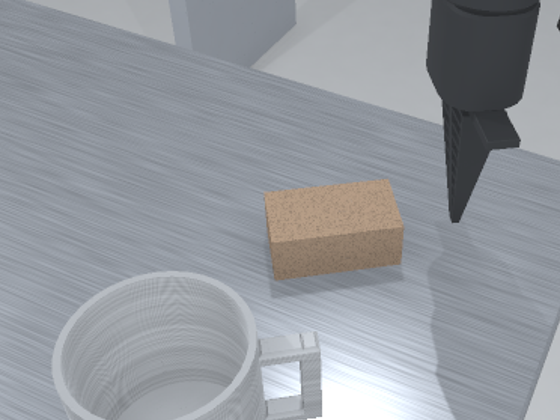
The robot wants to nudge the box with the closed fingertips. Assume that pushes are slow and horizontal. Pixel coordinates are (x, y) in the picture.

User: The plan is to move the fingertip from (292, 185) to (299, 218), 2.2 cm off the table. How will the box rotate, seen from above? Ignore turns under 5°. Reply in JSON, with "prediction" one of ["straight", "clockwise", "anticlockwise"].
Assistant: {"prediction": "anticlockwise"}
